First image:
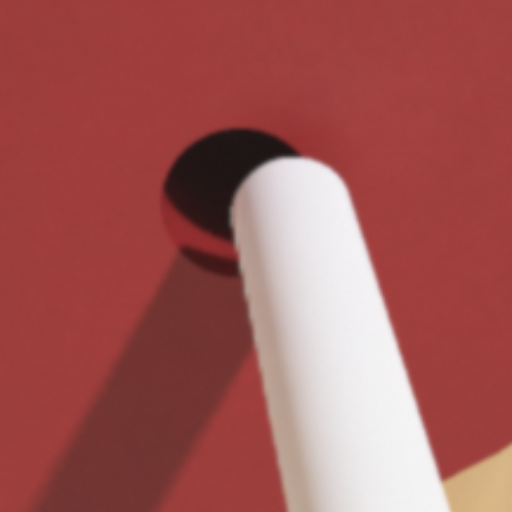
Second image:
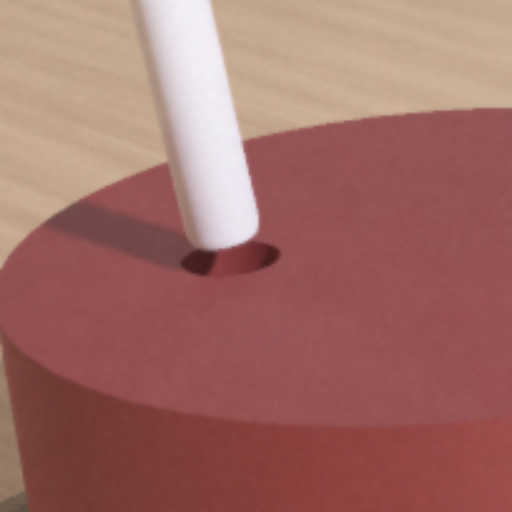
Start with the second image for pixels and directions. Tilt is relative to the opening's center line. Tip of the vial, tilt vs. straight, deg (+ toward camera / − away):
-2°

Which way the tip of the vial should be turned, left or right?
It should be turned to the left.

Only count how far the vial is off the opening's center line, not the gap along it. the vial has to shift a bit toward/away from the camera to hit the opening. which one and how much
away, 3.6 mm

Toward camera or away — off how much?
3.6 mm toward the camera.

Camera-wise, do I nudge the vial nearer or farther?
farther
